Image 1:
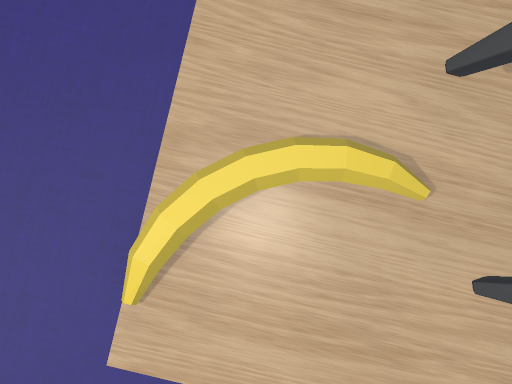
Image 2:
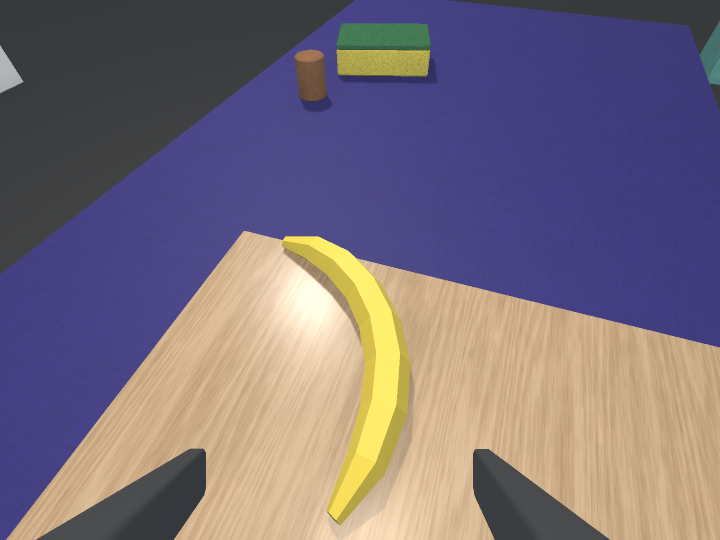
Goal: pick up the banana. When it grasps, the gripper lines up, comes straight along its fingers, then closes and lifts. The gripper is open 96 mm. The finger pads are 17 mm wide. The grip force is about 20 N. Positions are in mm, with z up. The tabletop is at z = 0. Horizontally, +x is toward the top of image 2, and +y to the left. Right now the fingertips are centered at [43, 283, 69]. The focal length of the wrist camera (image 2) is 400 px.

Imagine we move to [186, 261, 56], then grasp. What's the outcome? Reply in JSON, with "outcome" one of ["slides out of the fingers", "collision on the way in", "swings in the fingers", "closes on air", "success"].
{"outcome": "closes on air"}
